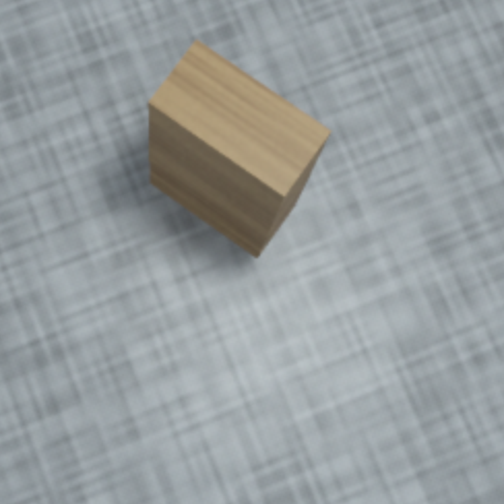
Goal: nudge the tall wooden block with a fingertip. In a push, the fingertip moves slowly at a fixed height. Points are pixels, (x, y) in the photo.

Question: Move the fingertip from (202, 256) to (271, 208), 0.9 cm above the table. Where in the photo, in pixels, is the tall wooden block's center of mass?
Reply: (229, 160)

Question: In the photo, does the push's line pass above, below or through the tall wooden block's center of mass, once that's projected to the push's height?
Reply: Below it

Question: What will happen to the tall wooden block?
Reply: It slides, and turns counterclockwise by about 20° (seen from above).
